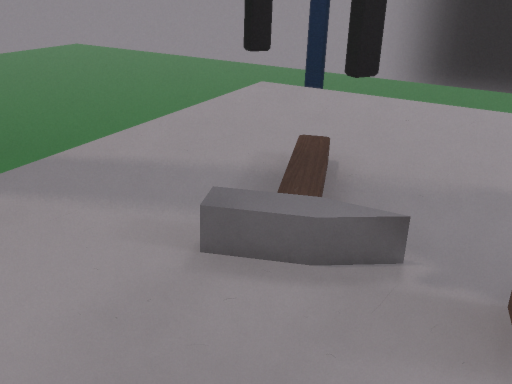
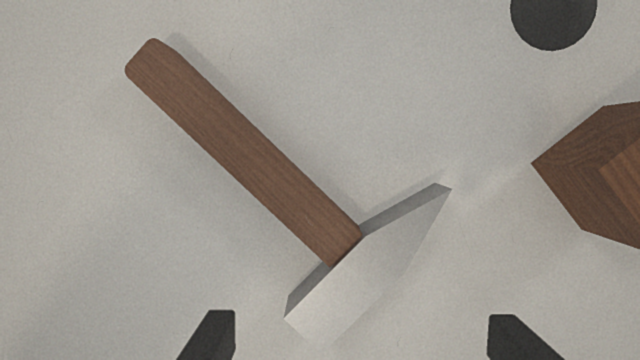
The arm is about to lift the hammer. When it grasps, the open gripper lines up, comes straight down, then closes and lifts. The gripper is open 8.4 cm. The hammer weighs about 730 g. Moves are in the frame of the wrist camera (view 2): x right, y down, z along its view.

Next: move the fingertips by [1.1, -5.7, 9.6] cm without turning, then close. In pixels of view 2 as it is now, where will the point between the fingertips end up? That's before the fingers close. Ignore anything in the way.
[361, 169]

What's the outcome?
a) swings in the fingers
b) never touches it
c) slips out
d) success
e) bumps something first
e
